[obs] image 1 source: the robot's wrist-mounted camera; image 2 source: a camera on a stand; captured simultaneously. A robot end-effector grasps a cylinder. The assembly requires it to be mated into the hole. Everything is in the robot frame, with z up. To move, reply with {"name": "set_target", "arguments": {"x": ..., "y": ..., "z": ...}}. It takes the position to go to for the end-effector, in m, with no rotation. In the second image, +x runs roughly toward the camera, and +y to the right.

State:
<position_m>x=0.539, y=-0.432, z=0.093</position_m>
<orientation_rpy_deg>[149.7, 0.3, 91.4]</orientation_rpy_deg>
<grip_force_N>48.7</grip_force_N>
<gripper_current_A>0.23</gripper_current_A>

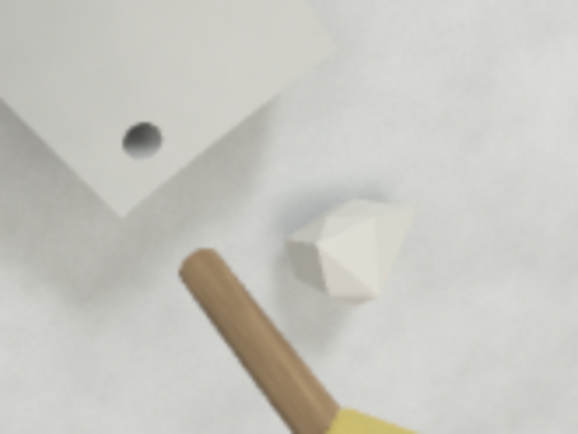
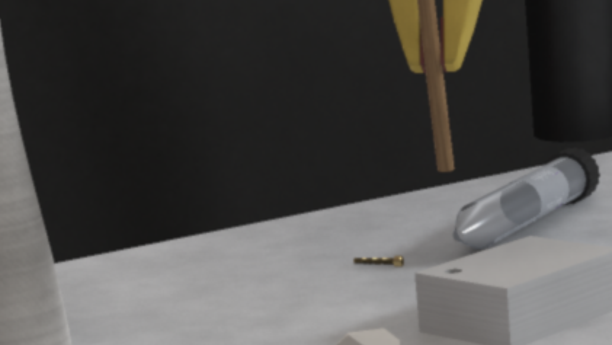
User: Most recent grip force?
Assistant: 48.7 N
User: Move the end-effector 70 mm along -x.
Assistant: {"name": "set_target", "arguments": {"x": 0.469, "y": -0.432, "z": 0.093}}
